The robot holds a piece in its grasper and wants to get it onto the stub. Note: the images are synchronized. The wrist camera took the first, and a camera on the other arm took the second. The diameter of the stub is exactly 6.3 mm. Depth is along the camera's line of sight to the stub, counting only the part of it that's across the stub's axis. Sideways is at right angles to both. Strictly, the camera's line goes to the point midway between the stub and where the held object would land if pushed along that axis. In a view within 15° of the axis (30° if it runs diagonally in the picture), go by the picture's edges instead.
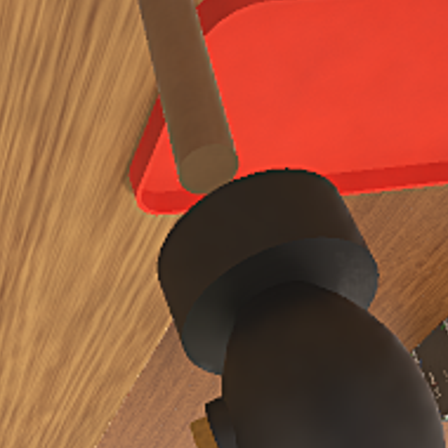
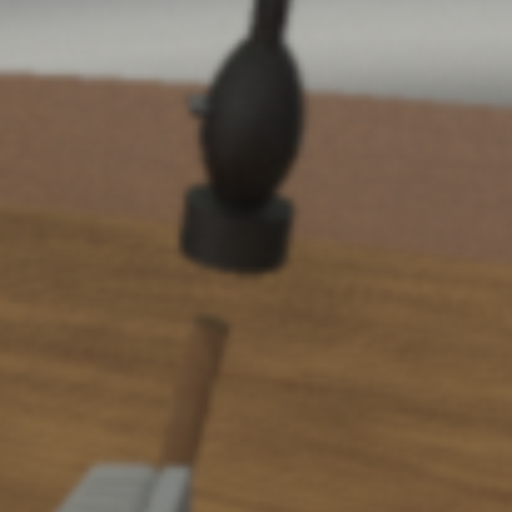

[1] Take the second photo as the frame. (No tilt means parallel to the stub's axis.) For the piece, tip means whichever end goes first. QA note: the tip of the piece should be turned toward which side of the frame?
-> Left
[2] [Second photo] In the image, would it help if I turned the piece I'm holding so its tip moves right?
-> No
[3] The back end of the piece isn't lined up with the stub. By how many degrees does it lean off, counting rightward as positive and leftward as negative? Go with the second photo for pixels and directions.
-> -5.4°
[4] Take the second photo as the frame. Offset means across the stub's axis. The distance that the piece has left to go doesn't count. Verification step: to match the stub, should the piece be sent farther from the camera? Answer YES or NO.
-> YES
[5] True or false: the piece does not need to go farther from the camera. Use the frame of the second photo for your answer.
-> False
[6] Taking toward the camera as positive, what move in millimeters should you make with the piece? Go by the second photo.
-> -1.9 mm
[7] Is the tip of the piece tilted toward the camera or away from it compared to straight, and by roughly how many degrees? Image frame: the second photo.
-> Away from the camera, 6.1°
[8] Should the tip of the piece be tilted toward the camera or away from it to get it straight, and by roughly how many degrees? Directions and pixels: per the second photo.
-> Toward the camera, 6.1°
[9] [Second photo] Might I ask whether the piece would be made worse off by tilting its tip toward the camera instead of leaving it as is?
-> No
